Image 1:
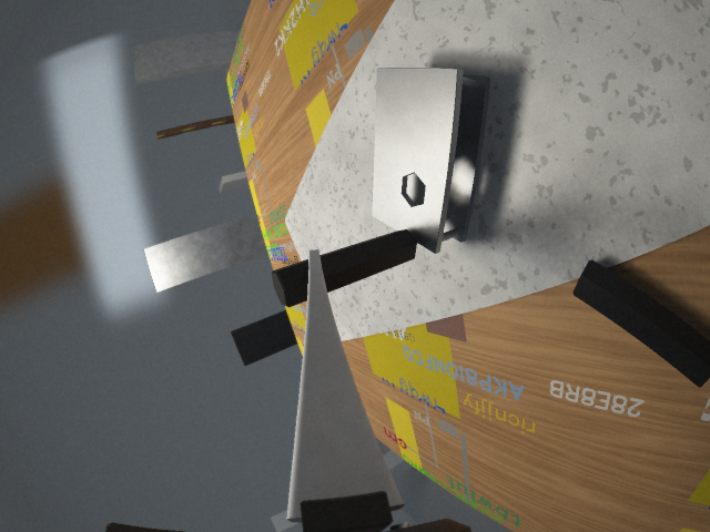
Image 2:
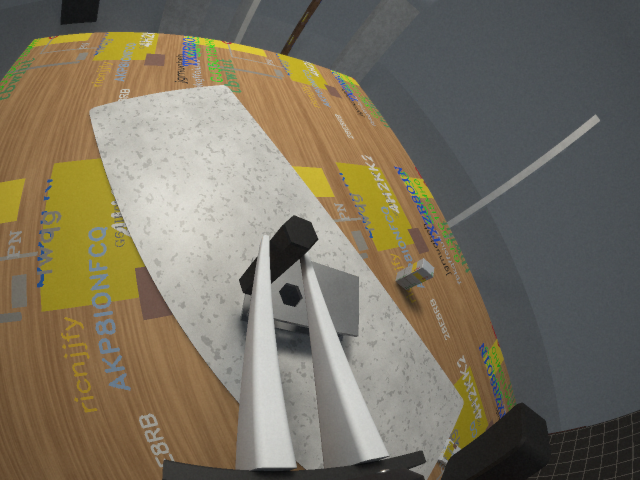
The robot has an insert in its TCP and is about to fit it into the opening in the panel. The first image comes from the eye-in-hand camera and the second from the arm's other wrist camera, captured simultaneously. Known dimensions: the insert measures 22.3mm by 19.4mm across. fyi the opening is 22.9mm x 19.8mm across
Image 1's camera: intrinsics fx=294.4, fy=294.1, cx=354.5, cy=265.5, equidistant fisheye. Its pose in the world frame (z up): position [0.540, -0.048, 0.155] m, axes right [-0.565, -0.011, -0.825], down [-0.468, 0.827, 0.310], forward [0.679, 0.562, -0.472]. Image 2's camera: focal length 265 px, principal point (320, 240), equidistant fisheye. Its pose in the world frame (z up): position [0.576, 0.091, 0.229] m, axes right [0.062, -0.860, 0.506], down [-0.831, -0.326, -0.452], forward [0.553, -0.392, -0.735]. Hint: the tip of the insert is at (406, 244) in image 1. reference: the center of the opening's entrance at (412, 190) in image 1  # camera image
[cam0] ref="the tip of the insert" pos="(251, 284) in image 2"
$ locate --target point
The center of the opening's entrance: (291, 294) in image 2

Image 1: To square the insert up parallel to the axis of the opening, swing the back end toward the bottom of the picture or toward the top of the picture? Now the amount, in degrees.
1° down
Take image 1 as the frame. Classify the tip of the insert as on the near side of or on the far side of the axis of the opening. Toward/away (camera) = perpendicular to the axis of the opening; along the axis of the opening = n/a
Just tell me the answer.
far side
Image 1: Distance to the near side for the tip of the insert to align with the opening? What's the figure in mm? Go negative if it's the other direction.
18
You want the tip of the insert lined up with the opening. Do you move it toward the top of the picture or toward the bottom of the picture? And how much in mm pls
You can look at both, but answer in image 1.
31 mm up
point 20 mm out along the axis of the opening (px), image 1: (387, 195)
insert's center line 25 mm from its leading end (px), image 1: (376, 254)
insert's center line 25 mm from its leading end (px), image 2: (261, 273)
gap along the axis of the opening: 2 mm
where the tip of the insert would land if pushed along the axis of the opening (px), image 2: (250, 285)
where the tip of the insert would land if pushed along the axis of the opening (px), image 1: (409, 243)
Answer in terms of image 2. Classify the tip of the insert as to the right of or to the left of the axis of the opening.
left
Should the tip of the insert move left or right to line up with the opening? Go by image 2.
right
